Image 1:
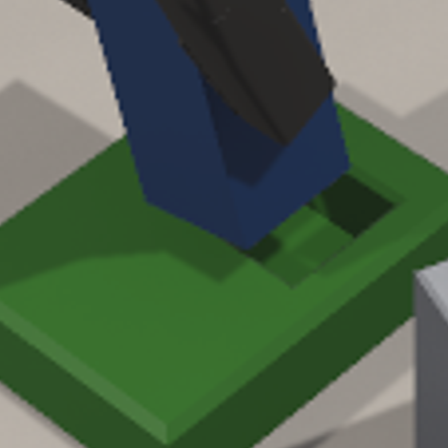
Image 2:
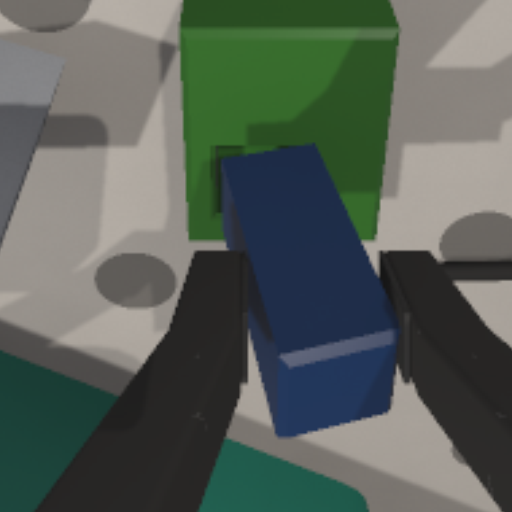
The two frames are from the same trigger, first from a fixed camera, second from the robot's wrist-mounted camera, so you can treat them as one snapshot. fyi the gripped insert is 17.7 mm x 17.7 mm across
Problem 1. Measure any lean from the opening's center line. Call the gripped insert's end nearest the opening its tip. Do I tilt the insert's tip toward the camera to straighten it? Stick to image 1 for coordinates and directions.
No.
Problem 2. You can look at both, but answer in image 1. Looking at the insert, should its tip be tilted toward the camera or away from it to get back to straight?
away
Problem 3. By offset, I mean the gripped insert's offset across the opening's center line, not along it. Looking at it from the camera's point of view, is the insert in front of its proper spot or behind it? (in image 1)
front
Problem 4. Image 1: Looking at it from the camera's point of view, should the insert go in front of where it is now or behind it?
behind
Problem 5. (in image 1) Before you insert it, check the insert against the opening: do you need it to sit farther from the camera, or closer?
Farther
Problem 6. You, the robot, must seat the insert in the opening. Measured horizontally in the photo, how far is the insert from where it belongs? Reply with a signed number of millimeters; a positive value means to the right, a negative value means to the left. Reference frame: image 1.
-4.9 mm
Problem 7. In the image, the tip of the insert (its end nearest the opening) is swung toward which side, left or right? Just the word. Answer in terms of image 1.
right
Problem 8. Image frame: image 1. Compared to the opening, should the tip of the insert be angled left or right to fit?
Left.
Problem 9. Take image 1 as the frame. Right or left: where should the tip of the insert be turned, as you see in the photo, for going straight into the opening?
left
